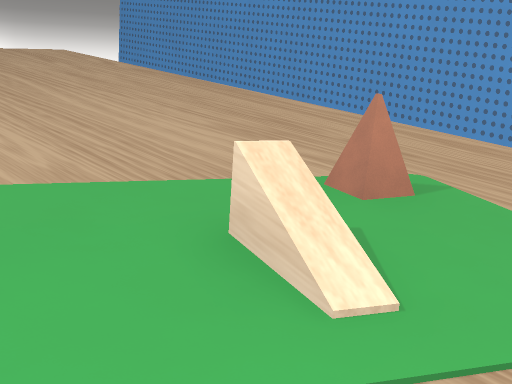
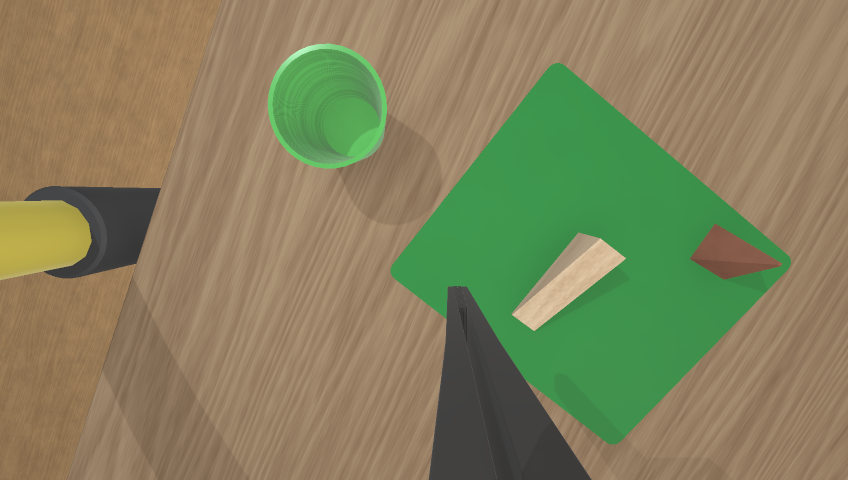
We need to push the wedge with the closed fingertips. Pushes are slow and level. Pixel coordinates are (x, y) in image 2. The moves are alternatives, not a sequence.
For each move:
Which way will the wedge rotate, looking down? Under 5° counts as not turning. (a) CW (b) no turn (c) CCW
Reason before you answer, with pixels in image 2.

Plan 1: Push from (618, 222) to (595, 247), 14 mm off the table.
Center of mass: (571, 273)
The line of the push goes through the center of mass.
That leaves almost no lever to turn it.
Answer: b

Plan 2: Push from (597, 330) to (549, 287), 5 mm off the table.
Center of mass: (571, 273)
Looking along the push, its line passes 23 mm left of the center of mass.
Pushing on the left turns it clockwise.
Answer: a

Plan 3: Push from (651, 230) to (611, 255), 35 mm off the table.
Center of mass: (571, 273)
Looking along the push, its line passes 3 mm right of the center of mass.
That leaves almost no lever to turn it.
Answer: b
